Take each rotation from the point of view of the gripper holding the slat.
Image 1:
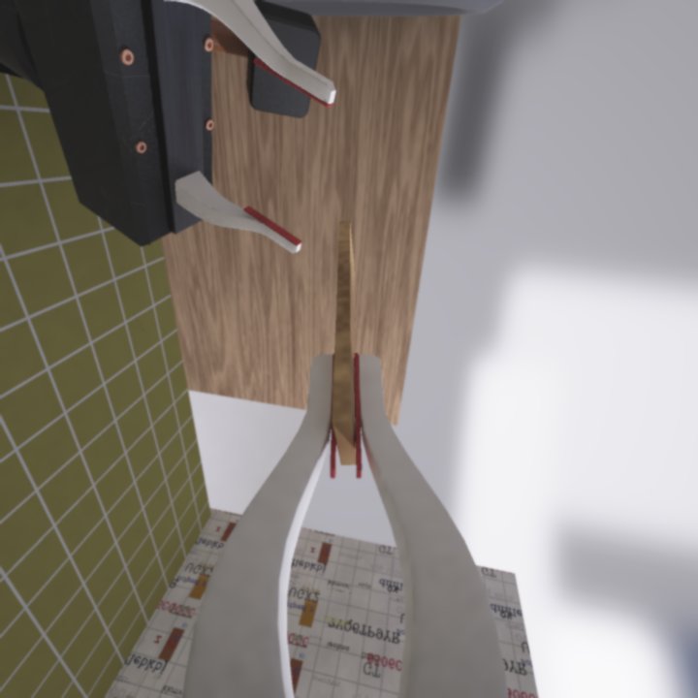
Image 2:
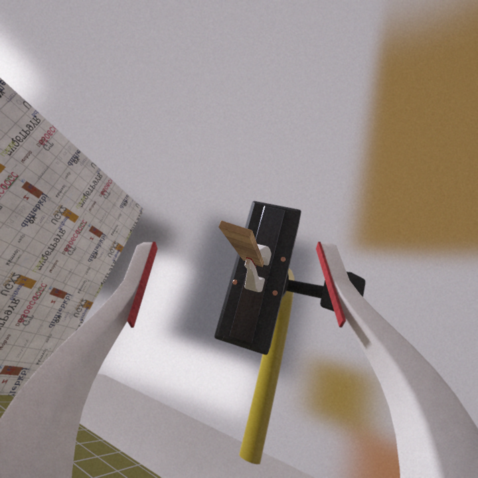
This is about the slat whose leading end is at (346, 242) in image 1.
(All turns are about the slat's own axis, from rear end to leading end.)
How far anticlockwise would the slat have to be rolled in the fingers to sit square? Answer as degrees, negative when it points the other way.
-6
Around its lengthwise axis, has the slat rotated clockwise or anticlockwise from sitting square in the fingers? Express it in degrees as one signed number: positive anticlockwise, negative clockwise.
+6
